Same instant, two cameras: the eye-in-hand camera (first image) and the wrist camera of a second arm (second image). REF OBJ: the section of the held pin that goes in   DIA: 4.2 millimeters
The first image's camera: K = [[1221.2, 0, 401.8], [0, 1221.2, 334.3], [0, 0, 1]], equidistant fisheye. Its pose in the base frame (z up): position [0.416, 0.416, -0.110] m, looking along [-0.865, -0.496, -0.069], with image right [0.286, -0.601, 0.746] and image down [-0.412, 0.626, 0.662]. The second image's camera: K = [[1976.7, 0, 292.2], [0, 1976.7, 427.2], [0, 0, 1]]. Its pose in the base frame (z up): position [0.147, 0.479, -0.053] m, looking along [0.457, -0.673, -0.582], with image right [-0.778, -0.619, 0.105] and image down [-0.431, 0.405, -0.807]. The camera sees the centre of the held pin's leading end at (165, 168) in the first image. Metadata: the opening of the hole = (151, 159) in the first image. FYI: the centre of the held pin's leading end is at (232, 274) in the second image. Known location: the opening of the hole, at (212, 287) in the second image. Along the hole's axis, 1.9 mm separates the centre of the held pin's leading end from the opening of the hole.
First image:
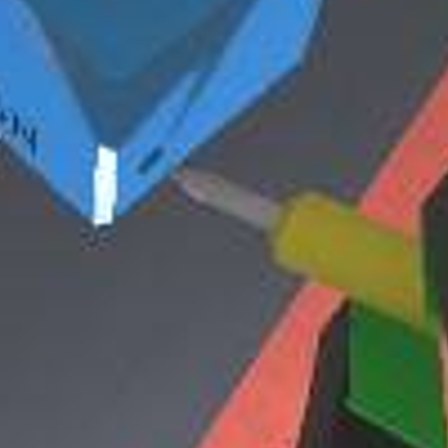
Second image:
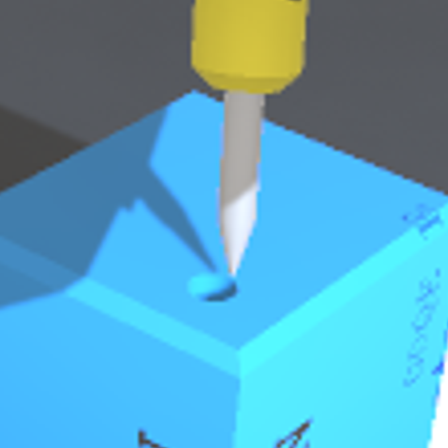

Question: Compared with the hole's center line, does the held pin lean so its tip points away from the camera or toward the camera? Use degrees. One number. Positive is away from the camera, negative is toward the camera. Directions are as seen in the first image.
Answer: 4.6
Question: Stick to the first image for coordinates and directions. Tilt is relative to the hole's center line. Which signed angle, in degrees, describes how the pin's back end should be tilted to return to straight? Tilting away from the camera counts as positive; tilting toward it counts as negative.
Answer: +4.6°
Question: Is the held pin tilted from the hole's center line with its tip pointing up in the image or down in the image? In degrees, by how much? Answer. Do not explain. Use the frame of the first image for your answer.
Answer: Down, 16.3 deg
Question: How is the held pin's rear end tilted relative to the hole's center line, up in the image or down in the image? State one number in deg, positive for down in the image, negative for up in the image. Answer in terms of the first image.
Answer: -16.3
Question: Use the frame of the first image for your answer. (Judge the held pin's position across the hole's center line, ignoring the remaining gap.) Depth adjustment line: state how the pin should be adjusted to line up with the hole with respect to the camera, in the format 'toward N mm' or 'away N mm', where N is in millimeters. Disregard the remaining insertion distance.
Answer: toward 2 mm
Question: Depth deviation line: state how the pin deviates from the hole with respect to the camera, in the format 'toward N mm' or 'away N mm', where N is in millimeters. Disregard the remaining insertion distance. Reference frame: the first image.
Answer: away 2 mm
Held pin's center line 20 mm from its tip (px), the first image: (280, 220)
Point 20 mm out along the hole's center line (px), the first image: (247, 245)
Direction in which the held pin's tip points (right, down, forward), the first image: [-0.90, -0.42, 0.13]
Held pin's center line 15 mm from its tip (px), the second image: (241, 138)
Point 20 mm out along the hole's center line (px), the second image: (227, 124)
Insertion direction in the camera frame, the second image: [-0.10, 0.81, 0.58]
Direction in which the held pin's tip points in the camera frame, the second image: [-0.08, 0.94, 0.32]
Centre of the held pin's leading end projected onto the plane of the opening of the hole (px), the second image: (230, 289)
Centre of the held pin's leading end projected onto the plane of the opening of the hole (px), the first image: (156, 160)
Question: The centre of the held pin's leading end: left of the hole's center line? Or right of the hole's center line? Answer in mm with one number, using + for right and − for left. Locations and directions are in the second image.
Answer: 2
